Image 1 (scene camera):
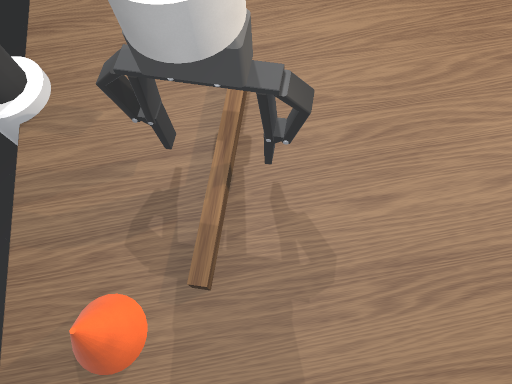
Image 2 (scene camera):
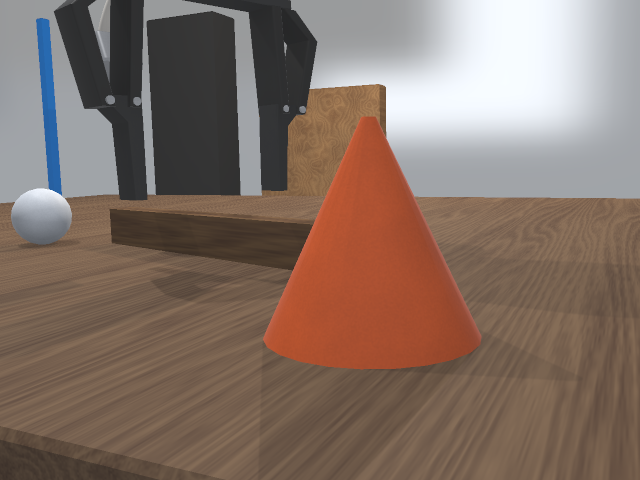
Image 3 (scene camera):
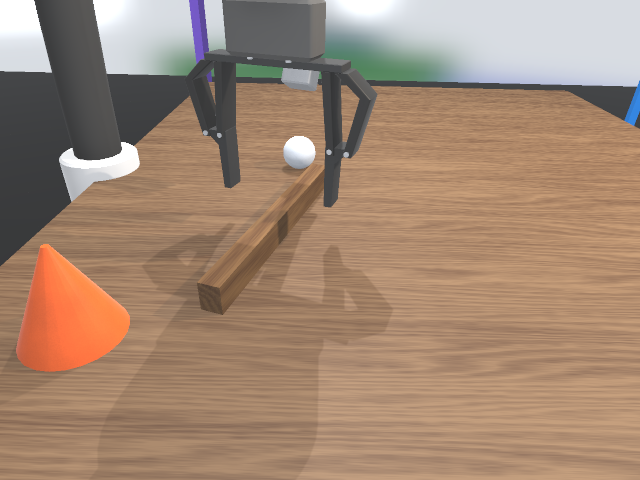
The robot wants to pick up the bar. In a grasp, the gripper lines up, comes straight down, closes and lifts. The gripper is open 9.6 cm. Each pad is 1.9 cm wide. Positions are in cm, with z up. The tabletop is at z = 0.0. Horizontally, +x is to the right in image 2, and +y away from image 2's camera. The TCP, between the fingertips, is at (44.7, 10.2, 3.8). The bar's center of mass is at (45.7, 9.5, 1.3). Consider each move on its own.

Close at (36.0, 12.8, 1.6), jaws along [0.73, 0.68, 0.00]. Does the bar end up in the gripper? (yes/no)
no

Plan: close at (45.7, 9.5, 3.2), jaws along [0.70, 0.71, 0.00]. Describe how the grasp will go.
The fingers miss it, and close on air.

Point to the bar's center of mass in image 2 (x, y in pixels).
(226, 236)

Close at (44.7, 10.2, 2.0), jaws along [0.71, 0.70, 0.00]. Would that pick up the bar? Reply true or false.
true

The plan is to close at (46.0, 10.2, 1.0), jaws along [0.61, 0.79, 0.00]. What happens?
It's held firmly, and lifts cleanly.

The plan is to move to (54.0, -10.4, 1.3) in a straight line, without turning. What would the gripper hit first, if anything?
The bar

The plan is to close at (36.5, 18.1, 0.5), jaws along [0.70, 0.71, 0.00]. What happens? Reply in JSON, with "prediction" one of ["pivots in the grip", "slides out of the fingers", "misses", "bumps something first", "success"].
{"prediction": "success"}

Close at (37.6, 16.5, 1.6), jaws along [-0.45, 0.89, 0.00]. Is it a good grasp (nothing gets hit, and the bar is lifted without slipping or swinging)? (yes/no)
no

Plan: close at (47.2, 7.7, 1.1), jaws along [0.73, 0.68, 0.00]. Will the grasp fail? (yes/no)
no

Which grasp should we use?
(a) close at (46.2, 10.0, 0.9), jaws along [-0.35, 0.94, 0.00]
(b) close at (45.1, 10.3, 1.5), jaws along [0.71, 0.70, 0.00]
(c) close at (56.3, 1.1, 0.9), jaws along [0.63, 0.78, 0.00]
(b)

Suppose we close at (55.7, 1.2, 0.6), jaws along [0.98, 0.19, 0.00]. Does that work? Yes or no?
No
